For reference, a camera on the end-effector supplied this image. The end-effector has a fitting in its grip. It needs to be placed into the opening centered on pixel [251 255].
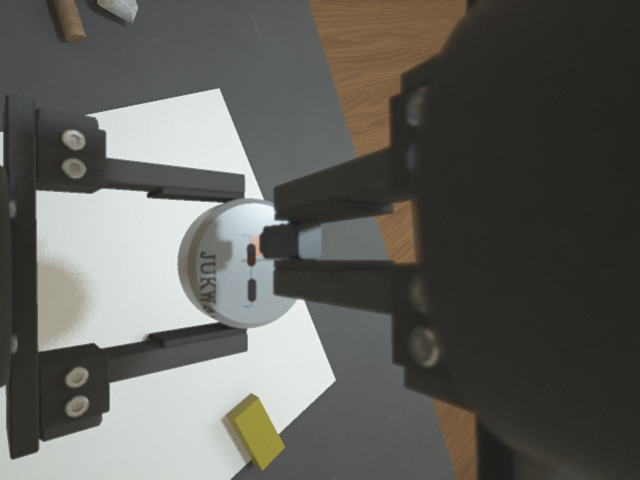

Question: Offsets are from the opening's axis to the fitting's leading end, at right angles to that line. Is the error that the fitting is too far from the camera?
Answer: No
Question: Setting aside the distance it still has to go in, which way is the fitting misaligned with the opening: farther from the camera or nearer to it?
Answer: Nearer
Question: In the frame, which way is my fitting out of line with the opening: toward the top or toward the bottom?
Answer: top
